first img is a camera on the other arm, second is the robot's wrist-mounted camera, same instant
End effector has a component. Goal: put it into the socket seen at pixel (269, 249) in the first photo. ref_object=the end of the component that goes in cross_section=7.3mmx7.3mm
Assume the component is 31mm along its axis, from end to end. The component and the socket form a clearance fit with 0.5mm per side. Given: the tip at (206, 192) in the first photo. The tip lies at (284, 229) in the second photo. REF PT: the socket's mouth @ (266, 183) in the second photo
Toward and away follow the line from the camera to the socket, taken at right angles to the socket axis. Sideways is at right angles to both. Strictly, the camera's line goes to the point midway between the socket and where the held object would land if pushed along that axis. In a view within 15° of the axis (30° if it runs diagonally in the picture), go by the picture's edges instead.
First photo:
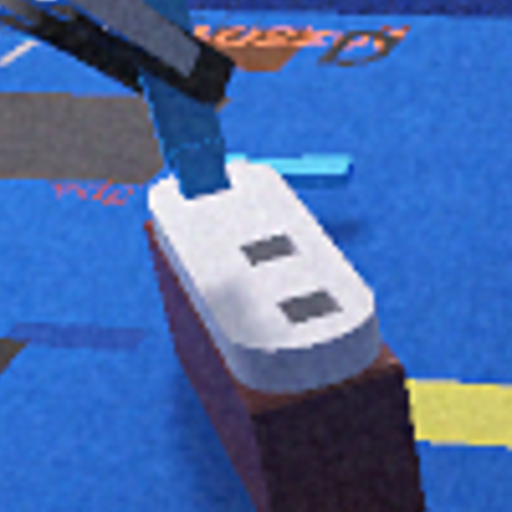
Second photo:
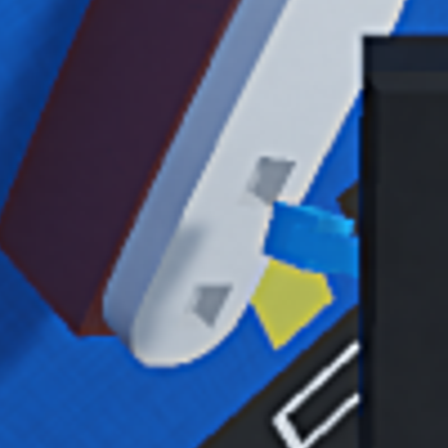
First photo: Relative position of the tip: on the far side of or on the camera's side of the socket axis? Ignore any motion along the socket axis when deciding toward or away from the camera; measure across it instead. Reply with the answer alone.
camera's side

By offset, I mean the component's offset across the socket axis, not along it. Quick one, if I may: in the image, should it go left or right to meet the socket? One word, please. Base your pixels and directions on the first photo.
right

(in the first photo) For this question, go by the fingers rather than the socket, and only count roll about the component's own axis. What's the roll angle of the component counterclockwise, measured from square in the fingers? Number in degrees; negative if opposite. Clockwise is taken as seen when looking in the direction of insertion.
-23.8

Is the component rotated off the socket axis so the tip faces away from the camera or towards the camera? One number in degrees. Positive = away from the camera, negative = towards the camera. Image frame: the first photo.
-16.3

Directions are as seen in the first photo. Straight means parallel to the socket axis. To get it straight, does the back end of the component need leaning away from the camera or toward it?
Toward the camera
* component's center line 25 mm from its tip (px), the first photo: (161, 34)
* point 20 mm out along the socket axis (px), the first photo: (247, 137)
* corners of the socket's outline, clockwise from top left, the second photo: (260, 156), (296, 161), (272, 209), (235, 205)
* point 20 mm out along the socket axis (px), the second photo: (358, 259)
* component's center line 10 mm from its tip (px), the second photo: (341, 250)
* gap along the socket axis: 13 mm
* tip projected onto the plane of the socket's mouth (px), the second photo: (227, 181)
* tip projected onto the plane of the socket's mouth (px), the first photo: (221, 262)

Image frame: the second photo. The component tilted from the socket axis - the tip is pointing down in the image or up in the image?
down
